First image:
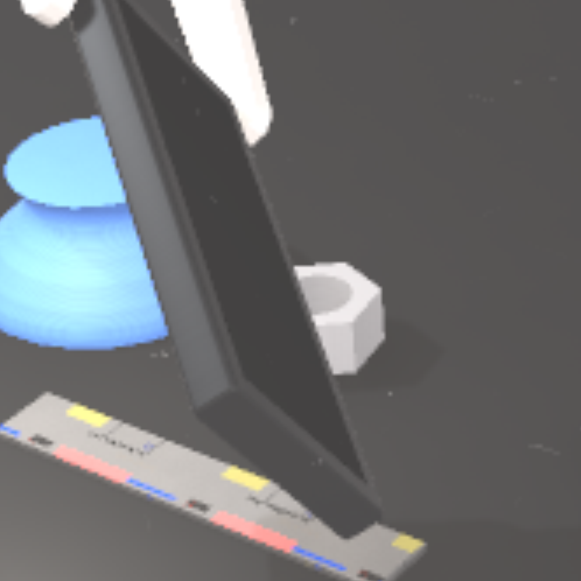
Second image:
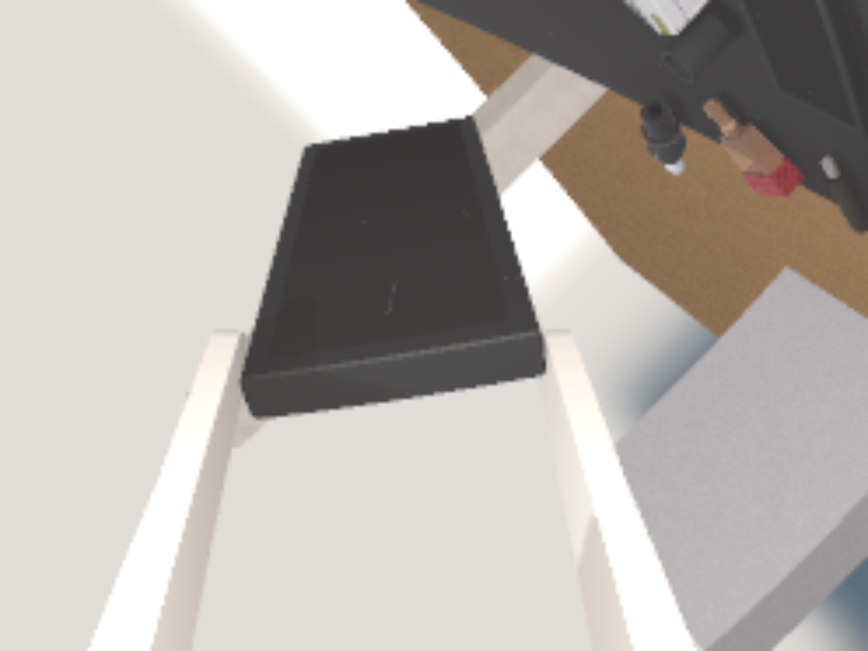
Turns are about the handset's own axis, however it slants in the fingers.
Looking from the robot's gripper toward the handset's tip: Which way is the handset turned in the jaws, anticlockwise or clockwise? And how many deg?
anticlockwise, 11°

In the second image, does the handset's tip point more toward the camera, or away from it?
away

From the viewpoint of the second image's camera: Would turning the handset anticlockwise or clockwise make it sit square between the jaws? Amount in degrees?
clockwise, 11°
